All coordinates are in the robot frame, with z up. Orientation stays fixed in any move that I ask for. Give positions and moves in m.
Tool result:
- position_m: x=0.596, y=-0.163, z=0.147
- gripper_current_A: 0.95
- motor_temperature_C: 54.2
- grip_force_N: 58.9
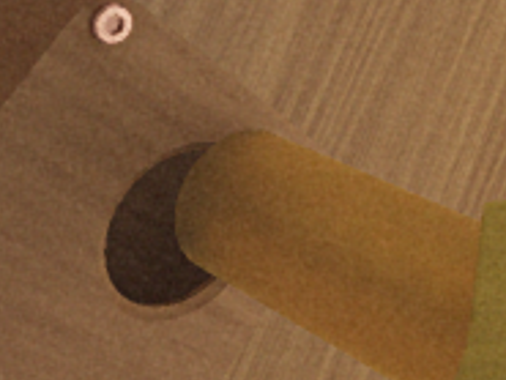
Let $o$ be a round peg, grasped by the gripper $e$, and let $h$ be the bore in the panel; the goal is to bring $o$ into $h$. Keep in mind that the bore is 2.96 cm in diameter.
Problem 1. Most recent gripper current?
0.95 A
